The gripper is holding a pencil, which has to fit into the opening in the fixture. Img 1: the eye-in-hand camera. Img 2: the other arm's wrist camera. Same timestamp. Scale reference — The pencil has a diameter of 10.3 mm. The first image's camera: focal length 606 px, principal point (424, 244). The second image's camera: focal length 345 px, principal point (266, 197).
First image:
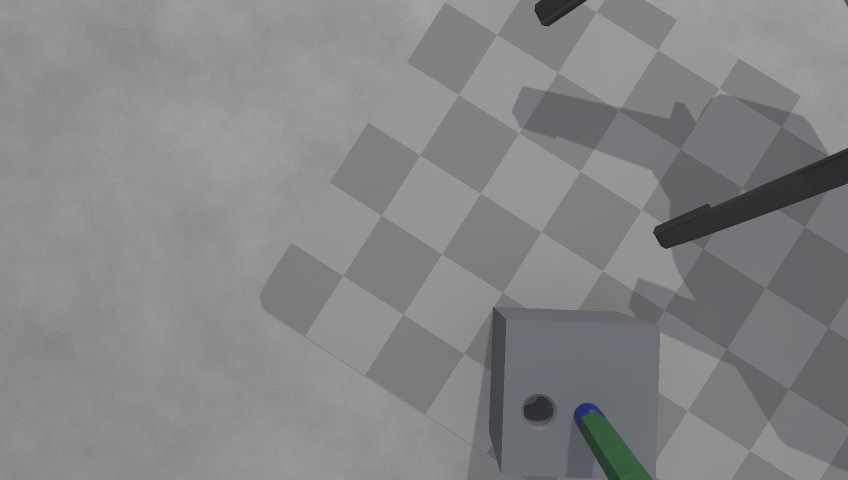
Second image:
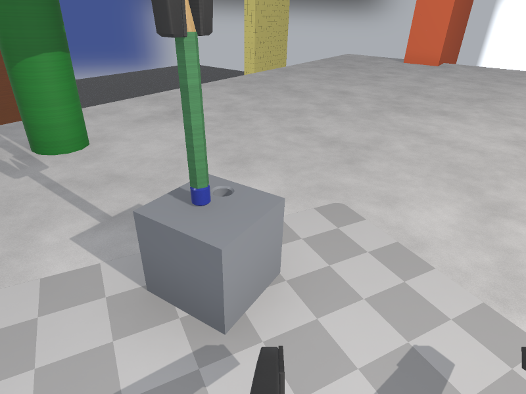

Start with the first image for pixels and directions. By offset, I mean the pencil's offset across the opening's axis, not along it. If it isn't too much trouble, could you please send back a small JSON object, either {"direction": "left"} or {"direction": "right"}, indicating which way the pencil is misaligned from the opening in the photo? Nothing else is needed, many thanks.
{"direction": "right"}
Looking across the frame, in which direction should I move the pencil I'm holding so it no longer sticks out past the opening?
To the left.
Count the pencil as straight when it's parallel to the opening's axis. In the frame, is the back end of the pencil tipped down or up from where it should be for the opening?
down
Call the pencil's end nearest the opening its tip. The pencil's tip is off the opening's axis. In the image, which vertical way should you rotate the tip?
Down
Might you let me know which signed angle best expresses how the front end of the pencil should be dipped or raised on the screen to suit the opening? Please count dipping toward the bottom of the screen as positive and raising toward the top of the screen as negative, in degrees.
+3.1°
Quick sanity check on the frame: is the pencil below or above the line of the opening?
Below
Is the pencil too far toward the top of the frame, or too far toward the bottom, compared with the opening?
Too far toward the bottom
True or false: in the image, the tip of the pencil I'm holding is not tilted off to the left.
True
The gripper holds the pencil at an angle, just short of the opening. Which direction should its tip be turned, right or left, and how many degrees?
Left, 1.8 degrees
